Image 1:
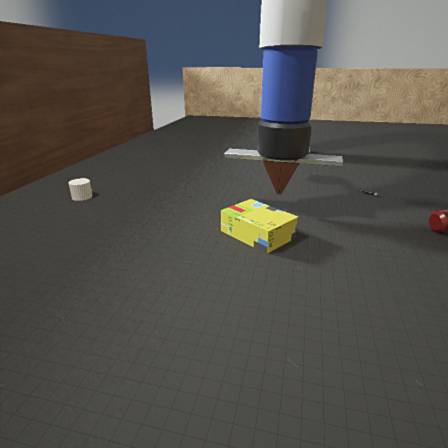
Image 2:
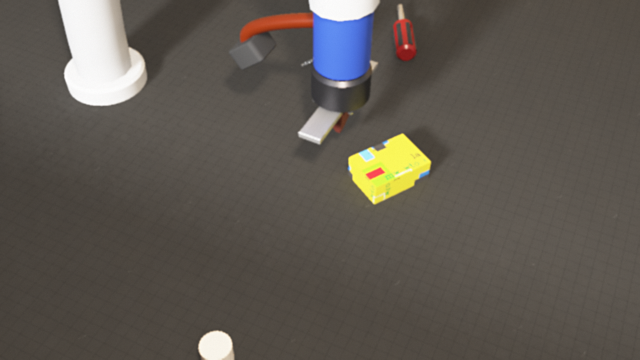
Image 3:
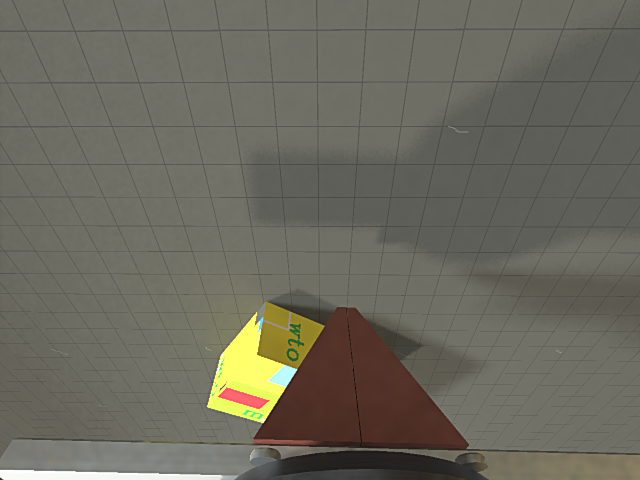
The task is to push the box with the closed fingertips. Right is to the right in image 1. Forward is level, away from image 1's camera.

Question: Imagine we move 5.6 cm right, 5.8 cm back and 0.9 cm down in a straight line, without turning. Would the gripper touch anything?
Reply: No
